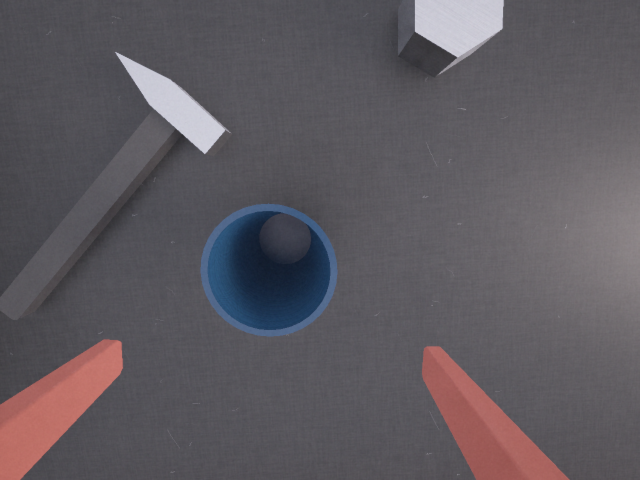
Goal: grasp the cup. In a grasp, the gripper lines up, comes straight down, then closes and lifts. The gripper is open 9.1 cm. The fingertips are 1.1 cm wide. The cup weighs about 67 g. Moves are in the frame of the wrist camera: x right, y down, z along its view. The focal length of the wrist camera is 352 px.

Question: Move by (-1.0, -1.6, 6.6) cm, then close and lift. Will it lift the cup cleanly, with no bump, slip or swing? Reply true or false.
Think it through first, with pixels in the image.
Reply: Open fingertips: (178, 277) and (364, 282)
Their height above the table: 11.7 cm
Way in: clear.
Between the pads: nothing. They close 0.7 cm short of it.
Answer: false

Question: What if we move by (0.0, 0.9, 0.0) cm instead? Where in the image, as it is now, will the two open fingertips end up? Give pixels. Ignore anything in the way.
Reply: (122, 384) and (422, 389)

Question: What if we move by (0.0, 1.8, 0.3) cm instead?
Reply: (127, 409) and (420, 414)

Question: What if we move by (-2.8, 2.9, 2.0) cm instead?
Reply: (75, 418) and (329, 422)

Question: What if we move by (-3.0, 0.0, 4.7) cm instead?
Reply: (114, 319) and (323, 324)

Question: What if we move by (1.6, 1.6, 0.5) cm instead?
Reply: (181, 401) and (467, 405)

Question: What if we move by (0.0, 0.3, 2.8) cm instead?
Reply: (163, 339) and (401, 344)

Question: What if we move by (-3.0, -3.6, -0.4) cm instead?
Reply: (7, 236) and (324, 245)
